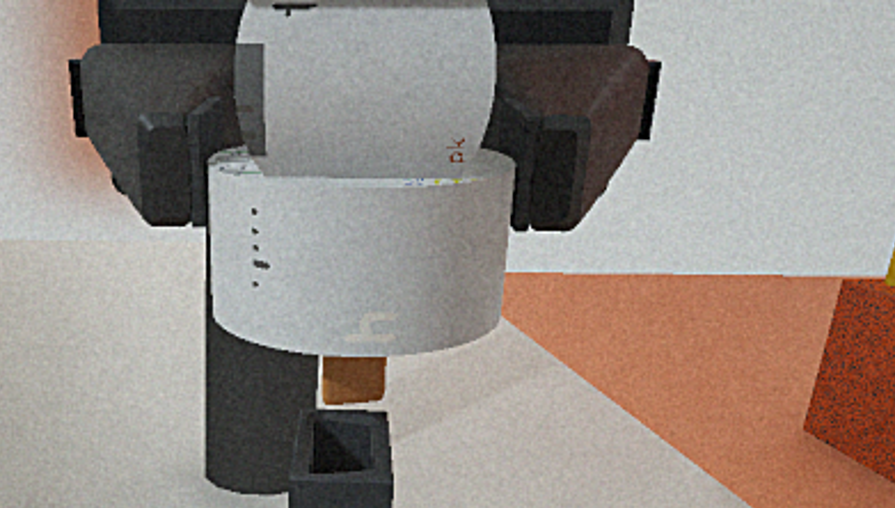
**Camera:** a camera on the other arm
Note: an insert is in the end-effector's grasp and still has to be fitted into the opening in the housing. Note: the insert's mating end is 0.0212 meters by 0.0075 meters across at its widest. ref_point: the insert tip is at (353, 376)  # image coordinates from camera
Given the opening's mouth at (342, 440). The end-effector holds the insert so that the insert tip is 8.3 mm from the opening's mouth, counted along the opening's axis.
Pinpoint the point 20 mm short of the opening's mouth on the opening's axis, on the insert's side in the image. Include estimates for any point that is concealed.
(348, 284)

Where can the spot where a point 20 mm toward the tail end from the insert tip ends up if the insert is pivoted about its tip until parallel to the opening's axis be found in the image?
(359, 212)

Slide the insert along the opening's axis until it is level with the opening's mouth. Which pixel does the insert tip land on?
(351, 438)

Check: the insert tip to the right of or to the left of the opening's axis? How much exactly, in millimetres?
1 mm right

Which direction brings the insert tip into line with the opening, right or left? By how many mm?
1 mm left

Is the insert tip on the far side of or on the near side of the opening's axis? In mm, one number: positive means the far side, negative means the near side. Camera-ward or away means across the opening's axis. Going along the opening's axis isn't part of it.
1

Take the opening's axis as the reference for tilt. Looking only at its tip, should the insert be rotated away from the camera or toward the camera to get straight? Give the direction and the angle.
Toward the camera, 3°

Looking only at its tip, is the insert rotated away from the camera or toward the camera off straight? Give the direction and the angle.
Away from the camera, 3°
